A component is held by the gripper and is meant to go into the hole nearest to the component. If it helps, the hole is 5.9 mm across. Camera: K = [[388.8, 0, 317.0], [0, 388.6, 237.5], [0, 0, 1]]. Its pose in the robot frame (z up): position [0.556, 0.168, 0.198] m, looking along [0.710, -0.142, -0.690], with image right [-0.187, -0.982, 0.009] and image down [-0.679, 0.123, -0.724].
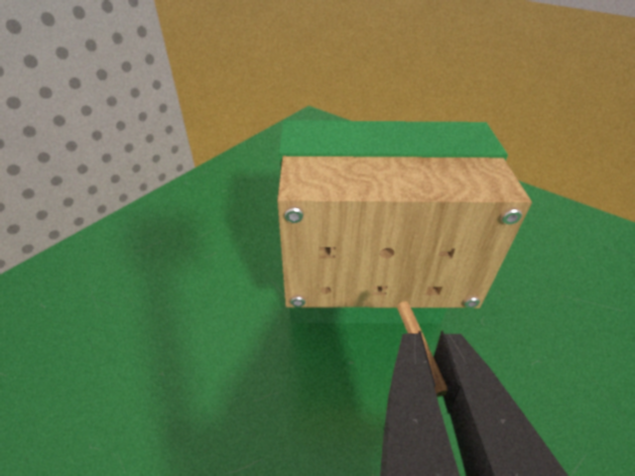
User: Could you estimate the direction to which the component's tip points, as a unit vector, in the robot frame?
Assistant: [1.00, 0.01, 0.01]
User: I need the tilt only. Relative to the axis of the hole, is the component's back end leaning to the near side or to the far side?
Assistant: Far side
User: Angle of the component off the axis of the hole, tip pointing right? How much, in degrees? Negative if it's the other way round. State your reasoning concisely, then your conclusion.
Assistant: Tip at (402, 305)
30 mm back along its center line: (438, 385)
If it were straight, that would be at (418, 387)
The difference has a component of 19.7 px right
At about 3.42 px/mm, that's 19.7 / 3.42 = 5.8 mm
Its back end leans asin(5.8 / 30) = 11° that way, so its tip points left
Answer: -11
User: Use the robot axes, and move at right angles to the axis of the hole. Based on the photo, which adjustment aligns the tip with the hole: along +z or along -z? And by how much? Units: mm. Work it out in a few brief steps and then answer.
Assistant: Move right ≈ -2.2 mm, along [-0.18, -0.95, 0.26]
Move to the far side ≈ -4.5 mm, along [-0.05, -0.26, -0.97]
z: -2.2 × 0.26 + -4.5 × -0.97 = 3.8 mm
Answer: 3.8 mm +z
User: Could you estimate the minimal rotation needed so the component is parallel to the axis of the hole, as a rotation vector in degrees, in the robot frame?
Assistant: [0, 0, -12]
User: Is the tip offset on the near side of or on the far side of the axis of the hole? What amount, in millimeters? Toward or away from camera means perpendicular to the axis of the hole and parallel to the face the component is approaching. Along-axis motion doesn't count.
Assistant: 4.5 mm to the far side
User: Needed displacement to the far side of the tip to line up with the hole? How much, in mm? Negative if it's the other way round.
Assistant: -4.5
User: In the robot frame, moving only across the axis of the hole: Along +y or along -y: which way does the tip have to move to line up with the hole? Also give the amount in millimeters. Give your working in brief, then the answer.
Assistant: Move right ≈ -2.2 mm, along [-0.18, -0.95, 0.26]
Move to the far side ≈ -4.5 mm, along [-0.05, -0.26, -0.97]
y: -2.2 × -0.95 + -4.5 × -0.26 = 3.3 mm
Answer: 3.3 mm +y
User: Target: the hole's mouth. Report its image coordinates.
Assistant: (386, 253)
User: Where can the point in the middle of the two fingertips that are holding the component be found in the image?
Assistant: (426, 345)
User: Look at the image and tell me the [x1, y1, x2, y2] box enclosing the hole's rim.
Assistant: [379, 247, 394, 258]
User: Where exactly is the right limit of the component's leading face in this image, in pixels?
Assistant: (408, 303)
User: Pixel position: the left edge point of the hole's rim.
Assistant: (379, 254)
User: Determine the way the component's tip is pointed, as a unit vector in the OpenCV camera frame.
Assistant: [-0.20, -0.68, 0.70]
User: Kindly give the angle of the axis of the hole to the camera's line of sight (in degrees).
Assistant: 47
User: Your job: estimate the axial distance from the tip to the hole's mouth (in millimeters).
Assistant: 22.1
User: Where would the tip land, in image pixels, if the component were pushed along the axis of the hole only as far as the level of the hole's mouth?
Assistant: (393, 259)
